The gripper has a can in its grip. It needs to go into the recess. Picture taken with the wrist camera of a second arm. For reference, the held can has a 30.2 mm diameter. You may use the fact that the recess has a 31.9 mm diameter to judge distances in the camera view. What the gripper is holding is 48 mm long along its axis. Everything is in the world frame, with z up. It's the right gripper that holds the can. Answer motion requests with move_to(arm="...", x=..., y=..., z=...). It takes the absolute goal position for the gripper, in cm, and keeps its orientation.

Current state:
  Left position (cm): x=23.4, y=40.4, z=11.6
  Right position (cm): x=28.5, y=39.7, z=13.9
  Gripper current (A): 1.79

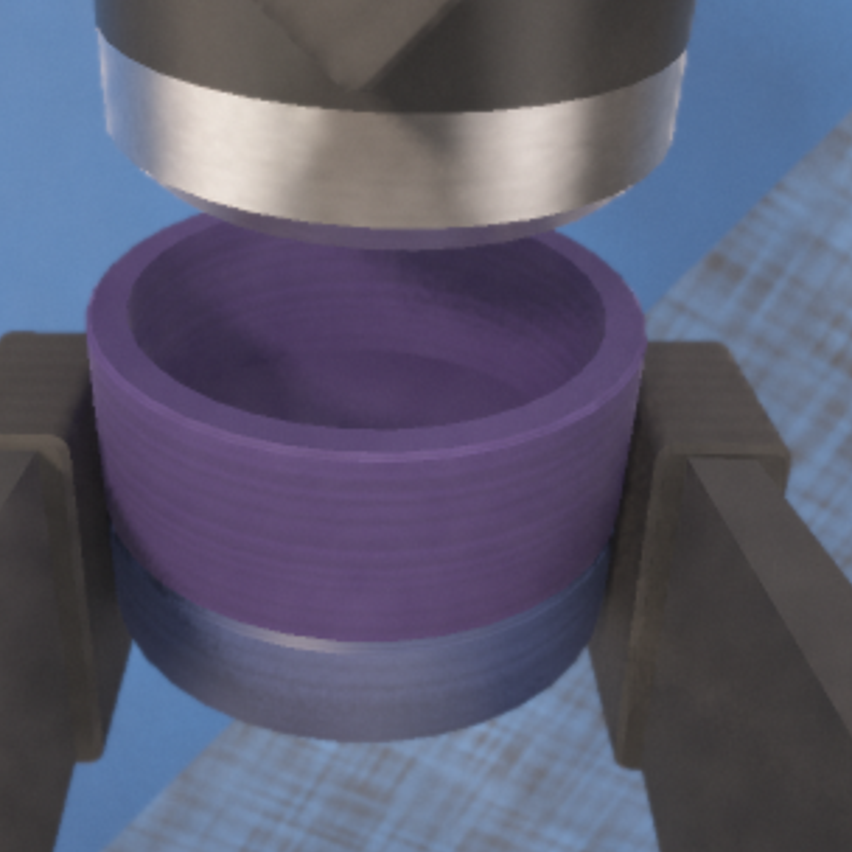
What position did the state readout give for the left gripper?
x=23.4, y=40.4, z=11.6
